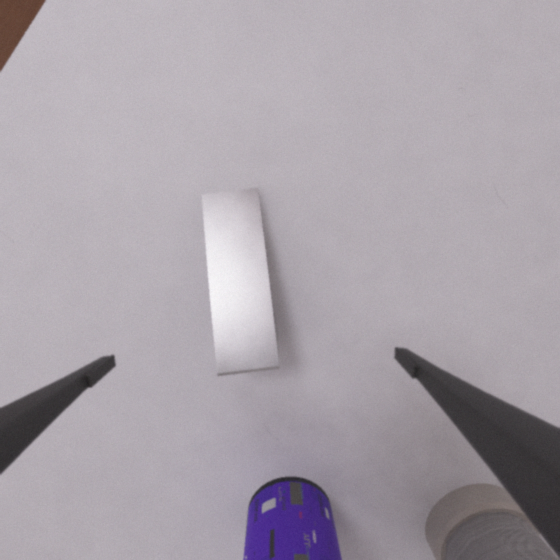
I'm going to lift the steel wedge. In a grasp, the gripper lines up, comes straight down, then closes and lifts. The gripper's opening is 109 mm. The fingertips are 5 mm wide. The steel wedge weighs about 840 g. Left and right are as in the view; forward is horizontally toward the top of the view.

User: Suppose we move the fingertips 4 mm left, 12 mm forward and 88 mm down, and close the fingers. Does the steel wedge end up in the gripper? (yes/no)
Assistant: yes

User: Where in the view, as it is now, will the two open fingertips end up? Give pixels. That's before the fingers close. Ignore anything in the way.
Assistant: (178, 284) and (337, 280)

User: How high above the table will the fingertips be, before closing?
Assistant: 17 mm

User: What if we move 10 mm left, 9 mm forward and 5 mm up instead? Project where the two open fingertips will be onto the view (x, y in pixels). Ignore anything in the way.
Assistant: (79, 343) and (375, 336)

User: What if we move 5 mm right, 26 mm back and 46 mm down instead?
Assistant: (174, 365) and (367, 359)

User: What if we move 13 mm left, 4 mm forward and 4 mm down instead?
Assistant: (87, 344) and (358, 337)

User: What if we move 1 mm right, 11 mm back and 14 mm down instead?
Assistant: (137, 368) and (380, 361)

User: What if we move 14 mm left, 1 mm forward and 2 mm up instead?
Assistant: (75, 361) and (360, 353)

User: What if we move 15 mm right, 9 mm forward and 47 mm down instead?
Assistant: (189, 304) and (387, 299)

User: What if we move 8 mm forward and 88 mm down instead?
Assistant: (184, 289) and (342, 285)
